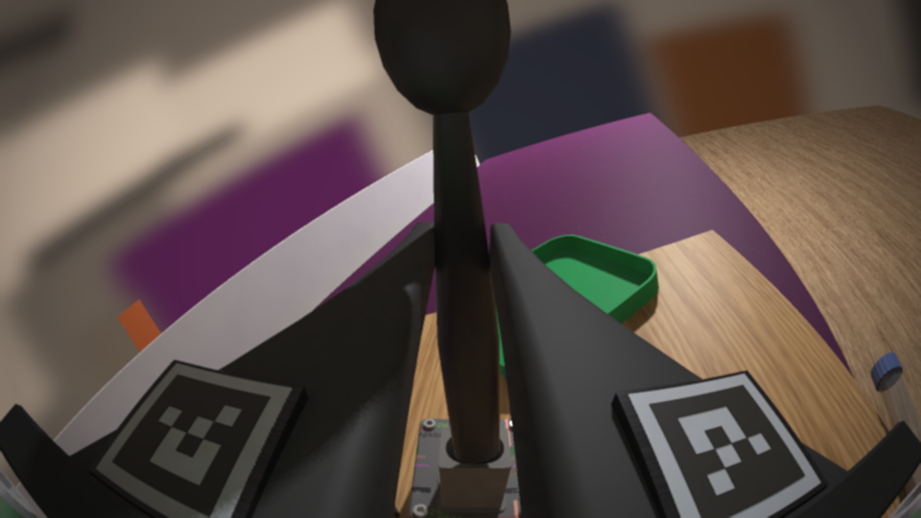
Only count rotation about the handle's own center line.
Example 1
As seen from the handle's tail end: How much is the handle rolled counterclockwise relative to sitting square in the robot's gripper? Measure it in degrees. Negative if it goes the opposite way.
+9
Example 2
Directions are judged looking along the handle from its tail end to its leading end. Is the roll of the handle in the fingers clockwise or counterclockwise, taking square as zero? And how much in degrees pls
counterclockwise, 9 degrees
